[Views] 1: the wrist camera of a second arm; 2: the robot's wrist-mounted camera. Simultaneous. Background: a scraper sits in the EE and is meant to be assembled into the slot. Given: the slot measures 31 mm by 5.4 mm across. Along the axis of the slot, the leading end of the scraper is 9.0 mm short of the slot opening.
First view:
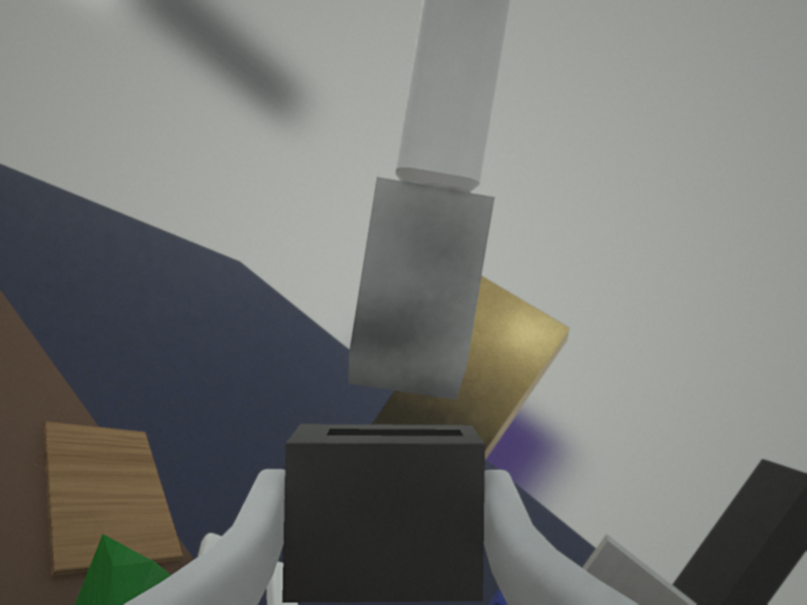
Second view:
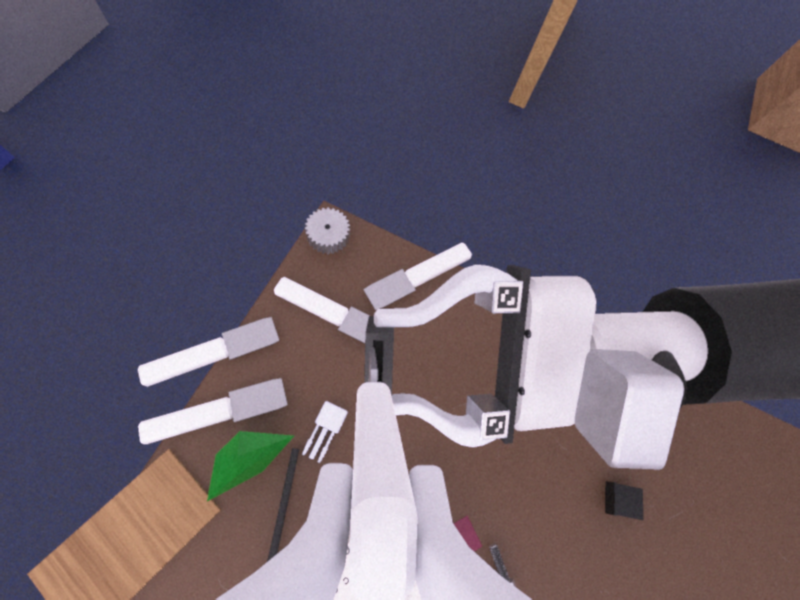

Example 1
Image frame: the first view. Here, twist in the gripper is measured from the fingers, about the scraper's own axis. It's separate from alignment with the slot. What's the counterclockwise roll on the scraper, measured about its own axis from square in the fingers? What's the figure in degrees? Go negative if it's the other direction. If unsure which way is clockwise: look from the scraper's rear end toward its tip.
0
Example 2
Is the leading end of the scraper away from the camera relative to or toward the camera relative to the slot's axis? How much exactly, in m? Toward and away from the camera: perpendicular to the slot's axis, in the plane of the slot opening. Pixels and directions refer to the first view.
Away, 0.0030 m
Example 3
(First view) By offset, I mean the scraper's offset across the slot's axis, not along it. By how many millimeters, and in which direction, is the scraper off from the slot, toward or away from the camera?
3.0 mm away from the camera
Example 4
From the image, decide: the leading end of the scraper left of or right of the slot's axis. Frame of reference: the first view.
Right
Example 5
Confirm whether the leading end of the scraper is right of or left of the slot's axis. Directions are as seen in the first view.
Right
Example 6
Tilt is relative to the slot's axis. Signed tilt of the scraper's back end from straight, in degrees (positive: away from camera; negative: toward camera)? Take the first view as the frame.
-3°
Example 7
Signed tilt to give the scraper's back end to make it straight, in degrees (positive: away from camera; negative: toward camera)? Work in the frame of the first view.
+3°
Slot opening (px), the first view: (395, 432)
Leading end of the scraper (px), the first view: (402, 391)
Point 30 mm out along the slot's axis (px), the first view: (397, 302)
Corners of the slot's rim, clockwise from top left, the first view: (329, 428), (460, 429), (464, 436), (326, 435)
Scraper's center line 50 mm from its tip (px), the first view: (436, 182)
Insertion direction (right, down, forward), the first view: [-0.02, 1.00, -0.02]
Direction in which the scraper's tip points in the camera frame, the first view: [-0.16, 0.99, 0.04]
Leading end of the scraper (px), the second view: (370, 373)
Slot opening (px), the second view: (377, 369)
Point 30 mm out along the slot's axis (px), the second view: (375, 396)
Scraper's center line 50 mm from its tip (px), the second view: (373, 408)
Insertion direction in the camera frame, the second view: [-0.02, -0.21, 0.98]
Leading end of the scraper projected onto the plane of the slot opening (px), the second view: (371, 366)
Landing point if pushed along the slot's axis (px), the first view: (401, 428)
